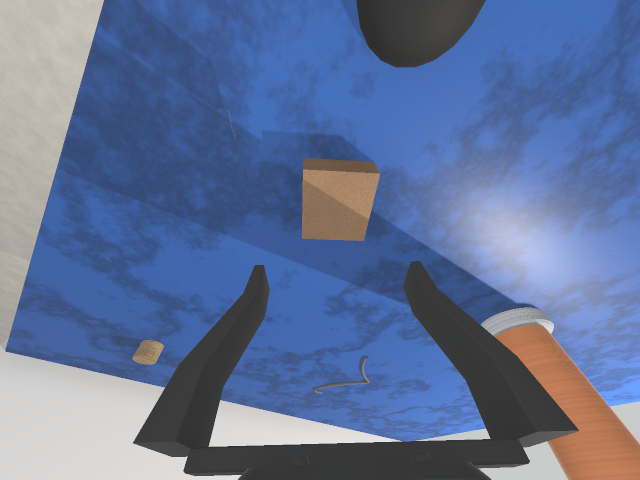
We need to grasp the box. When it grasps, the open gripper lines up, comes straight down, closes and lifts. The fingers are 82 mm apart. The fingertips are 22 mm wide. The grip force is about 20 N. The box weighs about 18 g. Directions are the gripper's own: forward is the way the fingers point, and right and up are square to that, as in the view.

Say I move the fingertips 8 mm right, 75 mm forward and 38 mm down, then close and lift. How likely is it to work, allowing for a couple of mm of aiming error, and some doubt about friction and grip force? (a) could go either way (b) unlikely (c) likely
b

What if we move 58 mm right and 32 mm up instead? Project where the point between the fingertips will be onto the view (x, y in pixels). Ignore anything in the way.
[454, 231]

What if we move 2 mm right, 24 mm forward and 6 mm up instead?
[337, 241]

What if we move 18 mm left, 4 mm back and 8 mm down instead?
[307, 290]

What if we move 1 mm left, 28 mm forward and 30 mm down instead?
[332, 274]
